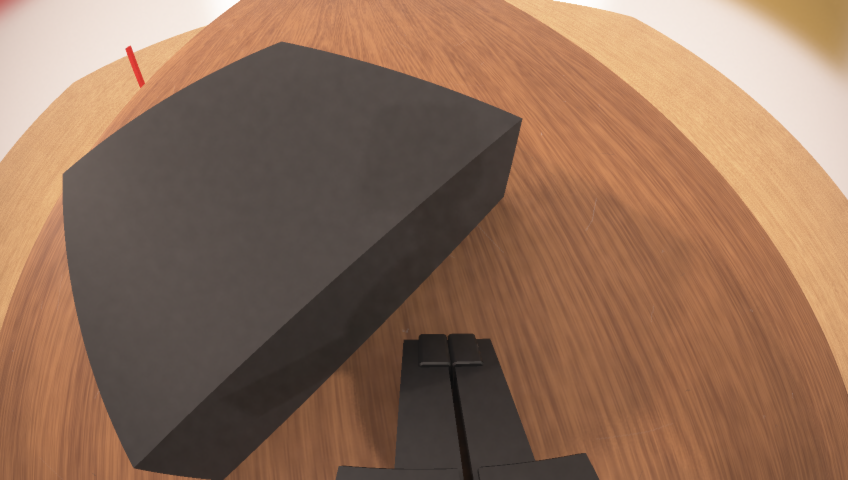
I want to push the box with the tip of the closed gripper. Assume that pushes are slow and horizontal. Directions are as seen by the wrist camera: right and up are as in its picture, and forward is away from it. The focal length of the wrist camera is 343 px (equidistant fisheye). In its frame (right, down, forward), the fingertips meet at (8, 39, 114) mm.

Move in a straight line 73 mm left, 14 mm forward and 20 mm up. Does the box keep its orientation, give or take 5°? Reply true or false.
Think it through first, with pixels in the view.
The push goes from (446, 353) to (262, 288).
In the view, it goes mostly left.
The center of mass is at (240, 175). Projected to the push's height, it's at (248, 193).
The push's line passes below the center of mass.
Pushing left, below the center of mass, turns it clockwise.
Answer: false
